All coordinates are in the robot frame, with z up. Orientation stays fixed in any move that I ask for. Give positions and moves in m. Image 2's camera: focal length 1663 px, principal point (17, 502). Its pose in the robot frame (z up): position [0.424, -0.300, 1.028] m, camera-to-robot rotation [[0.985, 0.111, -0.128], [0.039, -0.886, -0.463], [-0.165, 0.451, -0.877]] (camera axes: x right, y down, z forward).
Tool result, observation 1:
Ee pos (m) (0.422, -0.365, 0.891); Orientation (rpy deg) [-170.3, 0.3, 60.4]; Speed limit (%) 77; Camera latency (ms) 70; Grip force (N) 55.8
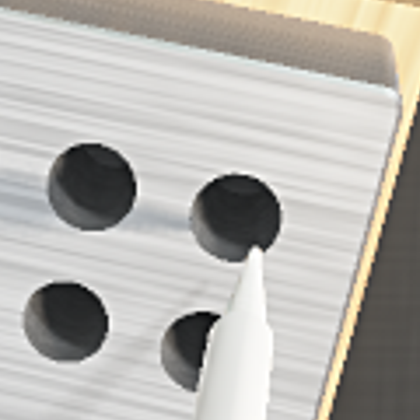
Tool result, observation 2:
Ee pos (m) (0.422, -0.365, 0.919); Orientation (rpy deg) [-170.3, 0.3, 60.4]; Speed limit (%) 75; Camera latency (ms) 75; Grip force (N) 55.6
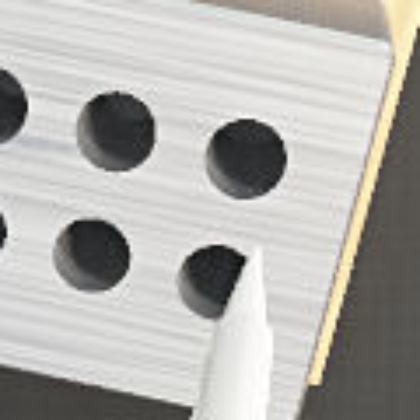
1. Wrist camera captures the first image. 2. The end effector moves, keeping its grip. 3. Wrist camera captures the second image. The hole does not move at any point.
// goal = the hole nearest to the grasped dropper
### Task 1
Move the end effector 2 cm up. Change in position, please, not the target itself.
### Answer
(0.000, 0.000, 0.020)
